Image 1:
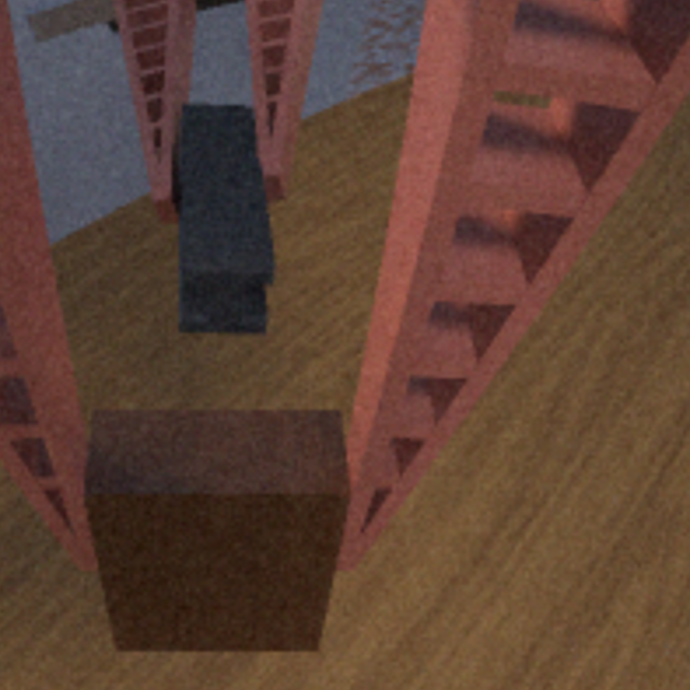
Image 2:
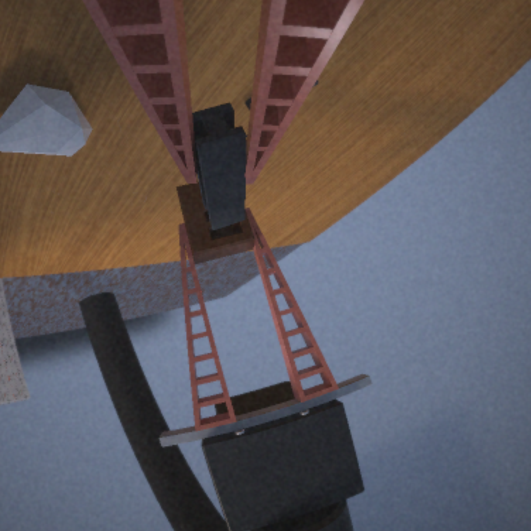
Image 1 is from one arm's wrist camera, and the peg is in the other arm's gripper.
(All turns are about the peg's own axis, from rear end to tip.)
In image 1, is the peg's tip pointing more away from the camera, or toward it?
toward
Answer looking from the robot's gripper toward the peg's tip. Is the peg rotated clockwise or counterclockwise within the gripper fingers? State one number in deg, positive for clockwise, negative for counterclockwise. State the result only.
-19.4
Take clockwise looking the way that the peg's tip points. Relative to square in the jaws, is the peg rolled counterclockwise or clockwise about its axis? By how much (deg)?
counterclockwise, 19.4°
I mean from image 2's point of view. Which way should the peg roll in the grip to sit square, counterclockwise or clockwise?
clockwise
